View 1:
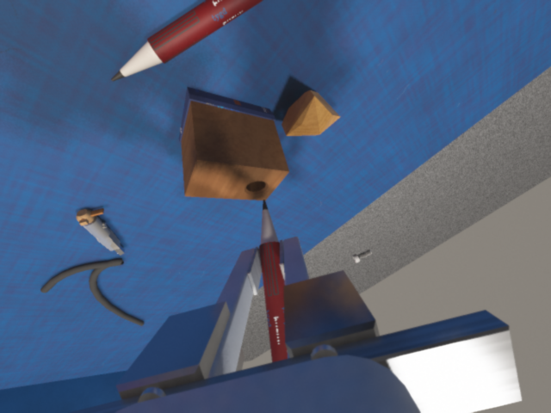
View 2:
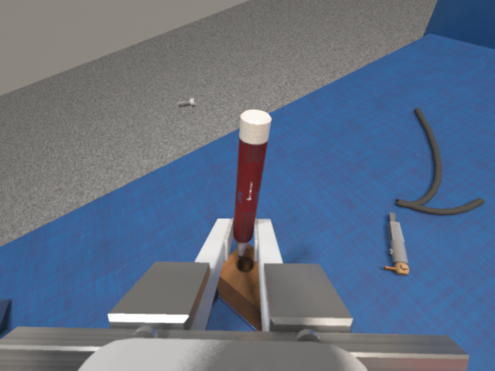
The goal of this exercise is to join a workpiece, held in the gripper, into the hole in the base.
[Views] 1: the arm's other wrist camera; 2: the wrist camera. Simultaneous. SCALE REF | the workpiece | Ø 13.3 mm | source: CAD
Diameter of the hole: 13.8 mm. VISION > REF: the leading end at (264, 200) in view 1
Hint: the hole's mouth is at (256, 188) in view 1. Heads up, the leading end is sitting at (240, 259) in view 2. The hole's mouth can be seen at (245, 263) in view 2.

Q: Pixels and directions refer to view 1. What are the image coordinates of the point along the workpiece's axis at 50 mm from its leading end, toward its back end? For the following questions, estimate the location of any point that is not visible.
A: (274, 278)
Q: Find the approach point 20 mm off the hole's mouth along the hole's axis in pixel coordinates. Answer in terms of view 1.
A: (262, 213)
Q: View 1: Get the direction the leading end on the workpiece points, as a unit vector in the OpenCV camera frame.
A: [-0.14, -0.90, 0.42]
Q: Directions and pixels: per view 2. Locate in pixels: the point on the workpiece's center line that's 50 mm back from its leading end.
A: (245, 215)
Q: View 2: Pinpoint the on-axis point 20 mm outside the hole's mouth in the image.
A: (244, 249)
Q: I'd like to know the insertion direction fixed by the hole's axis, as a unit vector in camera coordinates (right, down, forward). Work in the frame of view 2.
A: [0.01, 0.75, 0.66]
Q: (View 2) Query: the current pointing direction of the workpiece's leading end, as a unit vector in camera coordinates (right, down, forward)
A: [-0.08, 0.76, 0.65]
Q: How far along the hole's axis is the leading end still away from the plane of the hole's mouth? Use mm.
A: 12.8 mm
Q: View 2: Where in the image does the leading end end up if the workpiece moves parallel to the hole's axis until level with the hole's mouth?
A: (240, 267)
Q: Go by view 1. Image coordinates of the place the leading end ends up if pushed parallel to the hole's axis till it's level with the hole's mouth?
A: (260, 183)
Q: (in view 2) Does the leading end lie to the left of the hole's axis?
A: Yes
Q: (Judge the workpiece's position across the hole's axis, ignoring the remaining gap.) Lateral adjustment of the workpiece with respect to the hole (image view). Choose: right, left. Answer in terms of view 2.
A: Right
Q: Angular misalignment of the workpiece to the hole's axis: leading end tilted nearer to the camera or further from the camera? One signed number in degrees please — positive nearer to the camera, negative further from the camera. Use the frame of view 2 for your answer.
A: 1
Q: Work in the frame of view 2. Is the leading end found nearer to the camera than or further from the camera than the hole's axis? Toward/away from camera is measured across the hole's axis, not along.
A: Nearer
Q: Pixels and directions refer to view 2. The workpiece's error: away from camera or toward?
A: Toward the camera.
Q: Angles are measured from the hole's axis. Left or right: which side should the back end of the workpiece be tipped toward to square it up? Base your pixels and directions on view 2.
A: Left
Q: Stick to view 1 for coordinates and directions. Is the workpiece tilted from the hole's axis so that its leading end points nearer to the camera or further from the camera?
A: Nearer
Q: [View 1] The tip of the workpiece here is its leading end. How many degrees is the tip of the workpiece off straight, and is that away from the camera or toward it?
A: 2°, toward the camera
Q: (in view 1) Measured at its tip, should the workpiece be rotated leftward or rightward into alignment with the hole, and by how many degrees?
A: Leftward, 5°
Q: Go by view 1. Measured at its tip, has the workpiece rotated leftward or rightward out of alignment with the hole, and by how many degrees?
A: Rightward, 5°
